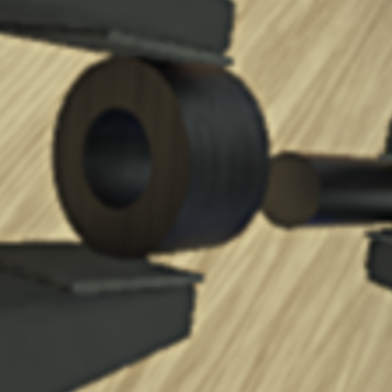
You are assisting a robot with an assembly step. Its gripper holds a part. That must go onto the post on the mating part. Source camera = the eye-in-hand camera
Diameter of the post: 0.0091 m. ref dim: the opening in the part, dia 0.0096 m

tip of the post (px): (287, 190)
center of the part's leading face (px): (200, 155)
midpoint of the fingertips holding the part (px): (149, 158)
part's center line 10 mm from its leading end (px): (127, 157)
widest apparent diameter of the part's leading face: 188 px
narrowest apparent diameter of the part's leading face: 137 px
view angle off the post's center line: 35°
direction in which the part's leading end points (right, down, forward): [0.66, 0.00, 0.75]
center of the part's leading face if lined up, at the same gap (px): (194, 189)
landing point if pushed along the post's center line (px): (292, 160)
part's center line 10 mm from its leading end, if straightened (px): (132, 151)

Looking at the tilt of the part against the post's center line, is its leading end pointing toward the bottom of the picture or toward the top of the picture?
up

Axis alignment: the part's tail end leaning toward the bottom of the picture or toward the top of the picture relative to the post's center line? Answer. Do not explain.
down

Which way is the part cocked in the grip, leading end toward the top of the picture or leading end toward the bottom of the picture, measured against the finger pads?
up

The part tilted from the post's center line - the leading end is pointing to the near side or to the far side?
near side

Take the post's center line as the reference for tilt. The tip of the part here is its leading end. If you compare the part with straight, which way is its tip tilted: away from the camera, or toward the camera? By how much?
Toward the camera, 4 degrees

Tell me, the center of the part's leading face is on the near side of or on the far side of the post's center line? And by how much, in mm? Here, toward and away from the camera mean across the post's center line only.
near side, 0.6 mm
